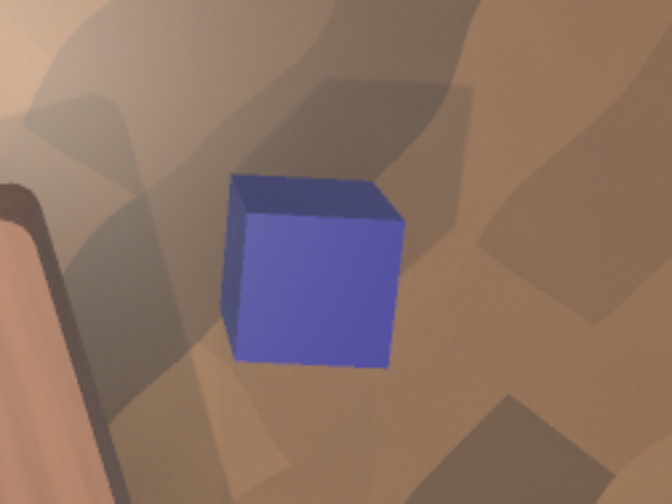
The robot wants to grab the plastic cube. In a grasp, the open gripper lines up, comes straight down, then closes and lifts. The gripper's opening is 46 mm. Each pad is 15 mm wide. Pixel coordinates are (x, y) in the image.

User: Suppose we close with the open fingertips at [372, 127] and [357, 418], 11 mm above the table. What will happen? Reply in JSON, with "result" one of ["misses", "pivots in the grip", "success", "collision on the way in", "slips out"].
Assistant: {"result": "success"}
